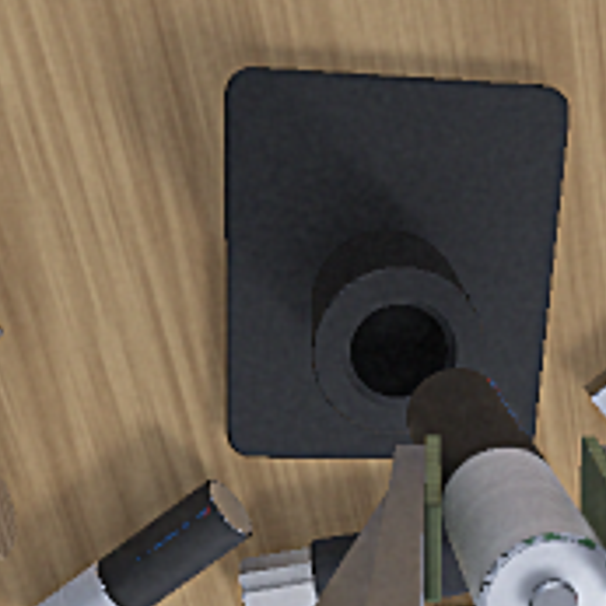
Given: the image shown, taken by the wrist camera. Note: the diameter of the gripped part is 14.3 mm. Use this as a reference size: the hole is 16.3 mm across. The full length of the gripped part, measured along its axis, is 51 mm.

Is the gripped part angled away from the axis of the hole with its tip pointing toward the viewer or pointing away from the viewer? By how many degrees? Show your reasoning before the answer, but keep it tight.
If it were straight, the gripped part would be seen about 23° from end-on
It's seen about 24° from end-on
Its rear end leans 24 - 23 = 1° away from the viewer, so its tip points toward the viewer
So: toward, 1°
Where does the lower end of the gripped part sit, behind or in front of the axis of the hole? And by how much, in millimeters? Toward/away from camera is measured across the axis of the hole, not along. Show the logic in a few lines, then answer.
Tip at [455, 414], hole at [399, 354]
Gap along the axis ≈ 24.4 mm
Pushed straight in, it lands at [435, 360]
Its miss has a component of 16.8 px away from the viewer
Scale that way ≈ 5.72 px/mm
Offset = 16.8 / 5.72 = 2.9 mm
So: behind, 2.9 mm
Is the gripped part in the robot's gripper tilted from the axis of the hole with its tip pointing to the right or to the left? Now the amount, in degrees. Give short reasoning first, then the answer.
Tip at [455, 414]
50 mm back along its center line: [550, 599]
If it were straight, that would be at [523, 600]
The difference has a component of 26.7 px to the right
At about 10.21 px/mm, that's 26.7 / 10.21 = 2.6 mm
Its rear end leans asin(2.6 / 50) = 3° that way, so its tip points to the left
So: left, 3°
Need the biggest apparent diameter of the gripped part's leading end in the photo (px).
99 px
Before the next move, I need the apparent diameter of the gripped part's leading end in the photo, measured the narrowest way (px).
90 px
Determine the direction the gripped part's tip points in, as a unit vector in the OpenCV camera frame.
[-0.17, -0.36, 0.92]
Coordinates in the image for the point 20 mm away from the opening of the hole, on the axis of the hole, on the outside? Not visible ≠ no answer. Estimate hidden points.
[411, 396]
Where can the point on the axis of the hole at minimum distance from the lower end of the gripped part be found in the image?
[414, 407]
